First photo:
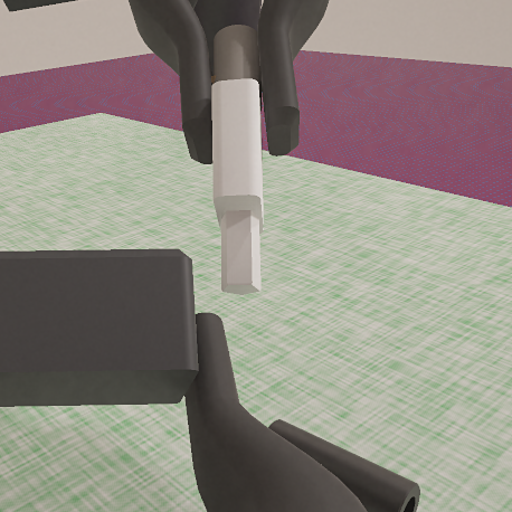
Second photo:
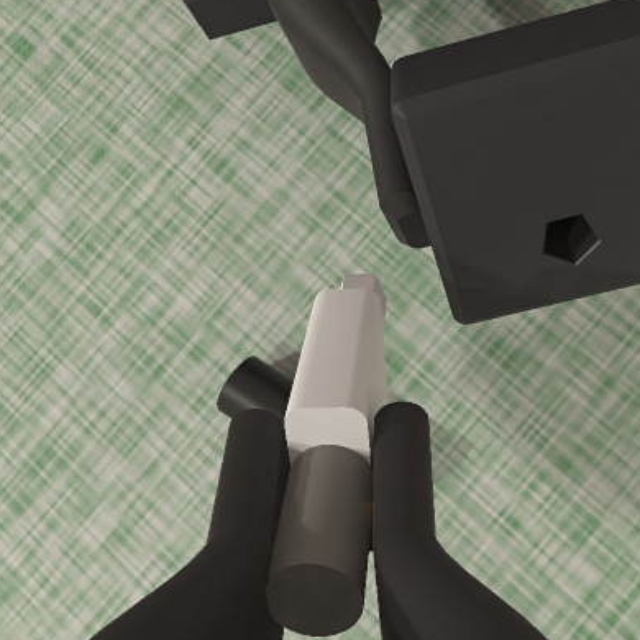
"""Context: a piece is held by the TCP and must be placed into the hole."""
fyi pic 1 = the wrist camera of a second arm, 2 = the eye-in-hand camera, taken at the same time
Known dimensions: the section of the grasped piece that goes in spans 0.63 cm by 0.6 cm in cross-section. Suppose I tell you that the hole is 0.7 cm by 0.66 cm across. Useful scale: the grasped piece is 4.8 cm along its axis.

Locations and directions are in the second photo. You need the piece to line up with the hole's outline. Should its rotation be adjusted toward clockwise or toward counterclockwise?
It should be adjusted toward counterclockwise.
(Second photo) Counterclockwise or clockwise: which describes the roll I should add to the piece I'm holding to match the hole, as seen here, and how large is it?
Counterclockwise, 13°.
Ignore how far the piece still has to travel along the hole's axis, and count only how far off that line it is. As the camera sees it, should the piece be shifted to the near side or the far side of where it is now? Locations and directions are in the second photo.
the near side
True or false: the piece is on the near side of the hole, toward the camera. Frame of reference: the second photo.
False
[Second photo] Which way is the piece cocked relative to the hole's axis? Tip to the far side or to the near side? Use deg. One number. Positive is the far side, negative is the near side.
-1
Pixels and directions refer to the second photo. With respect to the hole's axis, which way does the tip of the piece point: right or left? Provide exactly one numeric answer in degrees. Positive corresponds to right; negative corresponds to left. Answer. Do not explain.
4
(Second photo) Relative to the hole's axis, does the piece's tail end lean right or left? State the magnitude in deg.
4° left
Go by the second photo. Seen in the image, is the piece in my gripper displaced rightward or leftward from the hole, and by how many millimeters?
Leftward, 26.4 mm
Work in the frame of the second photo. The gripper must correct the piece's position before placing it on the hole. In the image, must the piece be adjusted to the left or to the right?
To the right
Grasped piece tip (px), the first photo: [240, 289]
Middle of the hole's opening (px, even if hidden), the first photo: [74, 294]
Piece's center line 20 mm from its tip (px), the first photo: [238, 176]
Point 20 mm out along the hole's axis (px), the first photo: [75, 181]
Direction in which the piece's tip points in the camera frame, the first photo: [-0.05, 0.93, -0.37]
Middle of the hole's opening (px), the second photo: [569, 240]
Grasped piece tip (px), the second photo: [361, 290]
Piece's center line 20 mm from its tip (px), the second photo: [346, 392]
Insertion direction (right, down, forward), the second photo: [-0.02, -0.52, 0.85]
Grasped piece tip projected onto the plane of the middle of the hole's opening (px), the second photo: [361, 289]
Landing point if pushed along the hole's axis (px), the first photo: [240, 291]
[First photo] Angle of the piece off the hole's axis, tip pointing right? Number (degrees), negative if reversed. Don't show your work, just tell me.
-4
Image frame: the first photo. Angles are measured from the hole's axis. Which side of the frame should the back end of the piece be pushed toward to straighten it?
Left
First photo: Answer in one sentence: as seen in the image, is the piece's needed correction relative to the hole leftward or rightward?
Its needed correction is leftward.
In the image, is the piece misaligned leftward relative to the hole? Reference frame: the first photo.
No
